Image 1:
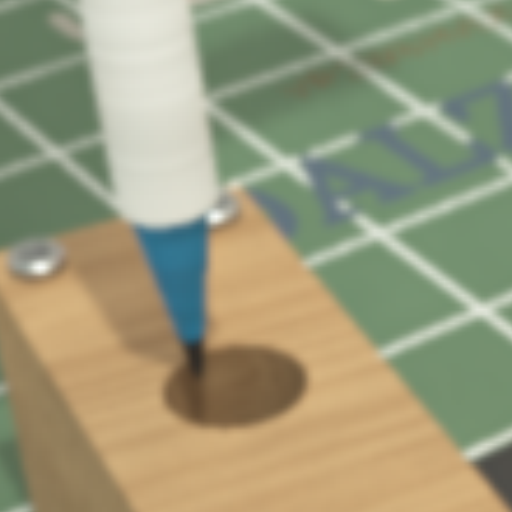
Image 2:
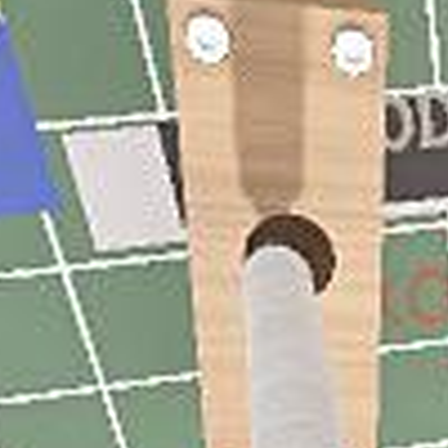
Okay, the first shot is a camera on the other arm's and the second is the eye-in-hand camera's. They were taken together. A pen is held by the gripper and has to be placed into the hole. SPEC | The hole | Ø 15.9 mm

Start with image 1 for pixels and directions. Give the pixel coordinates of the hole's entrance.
(235, 385)

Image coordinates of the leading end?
(198, 375)

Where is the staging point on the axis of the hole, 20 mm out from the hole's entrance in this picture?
(213, 230)

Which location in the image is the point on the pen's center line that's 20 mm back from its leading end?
(171, 217)

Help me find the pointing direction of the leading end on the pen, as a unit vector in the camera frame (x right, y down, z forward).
[0.04, 0.82, 0.57]

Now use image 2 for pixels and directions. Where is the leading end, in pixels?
(272, 238)

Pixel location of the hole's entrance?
(290, 259)

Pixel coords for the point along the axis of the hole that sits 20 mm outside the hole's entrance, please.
(296, 303)

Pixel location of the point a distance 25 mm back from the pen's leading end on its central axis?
(278, 285)

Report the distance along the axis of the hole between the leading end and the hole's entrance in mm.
0.2 mm

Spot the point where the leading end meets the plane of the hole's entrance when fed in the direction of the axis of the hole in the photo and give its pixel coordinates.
(272, 238)

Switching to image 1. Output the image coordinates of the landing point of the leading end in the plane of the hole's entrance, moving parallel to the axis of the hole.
(198, 377)

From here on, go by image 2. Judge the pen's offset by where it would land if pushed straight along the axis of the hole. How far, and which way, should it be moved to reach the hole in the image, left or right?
2.6 mm right

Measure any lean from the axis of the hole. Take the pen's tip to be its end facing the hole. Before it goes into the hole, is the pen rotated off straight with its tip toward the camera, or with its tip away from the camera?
It's rotated with its tip away from the camera.

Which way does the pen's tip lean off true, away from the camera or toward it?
Away

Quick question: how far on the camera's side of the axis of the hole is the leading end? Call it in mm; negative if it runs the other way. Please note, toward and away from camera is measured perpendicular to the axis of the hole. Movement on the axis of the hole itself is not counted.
3.9

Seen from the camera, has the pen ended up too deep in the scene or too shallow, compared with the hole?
Too shallow

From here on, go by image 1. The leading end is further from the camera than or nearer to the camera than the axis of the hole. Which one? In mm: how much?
Further, 2.6 mm

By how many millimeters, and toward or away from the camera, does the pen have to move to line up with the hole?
2.6 mm toward the camera.
